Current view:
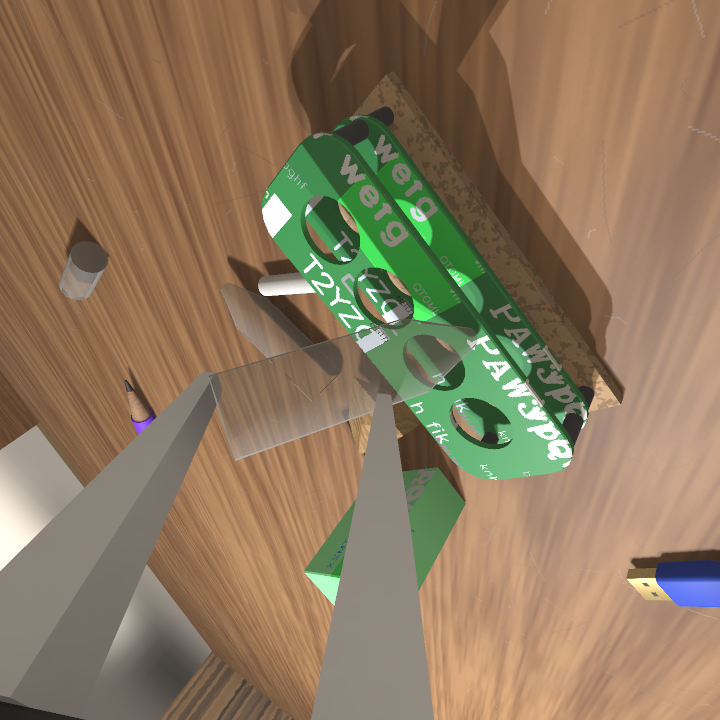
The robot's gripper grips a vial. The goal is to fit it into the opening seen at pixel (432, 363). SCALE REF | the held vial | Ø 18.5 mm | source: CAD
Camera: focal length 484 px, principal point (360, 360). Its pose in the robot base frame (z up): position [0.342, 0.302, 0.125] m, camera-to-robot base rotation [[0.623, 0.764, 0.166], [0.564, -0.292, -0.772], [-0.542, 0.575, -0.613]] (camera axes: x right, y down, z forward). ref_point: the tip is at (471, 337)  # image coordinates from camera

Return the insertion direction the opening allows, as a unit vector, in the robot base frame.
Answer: [0.00, 0.00, -1.00]
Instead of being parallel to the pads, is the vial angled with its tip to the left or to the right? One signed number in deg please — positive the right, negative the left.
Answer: 56
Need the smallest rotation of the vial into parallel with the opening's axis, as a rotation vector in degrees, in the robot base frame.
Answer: [-21, 24, 0]
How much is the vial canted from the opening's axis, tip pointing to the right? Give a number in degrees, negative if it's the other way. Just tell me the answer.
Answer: 30
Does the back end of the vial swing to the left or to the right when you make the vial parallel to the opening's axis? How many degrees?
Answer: 30° right
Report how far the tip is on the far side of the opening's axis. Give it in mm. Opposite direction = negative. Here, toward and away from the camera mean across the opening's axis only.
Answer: -18
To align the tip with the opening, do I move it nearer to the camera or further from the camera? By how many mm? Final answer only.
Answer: 18 mm further
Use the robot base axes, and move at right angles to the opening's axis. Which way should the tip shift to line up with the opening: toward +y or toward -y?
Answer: -y
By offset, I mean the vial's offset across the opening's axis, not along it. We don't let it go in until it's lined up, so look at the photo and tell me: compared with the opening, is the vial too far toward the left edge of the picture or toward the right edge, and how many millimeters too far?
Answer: Toward the right edge, 4 mm
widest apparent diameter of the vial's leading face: 19 px
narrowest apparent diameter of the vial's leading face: 10 px
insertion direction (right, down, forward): [0.54, -0.57, 0.61]
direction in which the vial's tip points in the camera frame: [0.91, -0.28, 0.31]
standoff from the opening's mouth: 1 mm
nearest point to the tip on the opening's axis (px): (430, 366)
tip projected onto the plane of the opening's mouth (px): (474, 334)
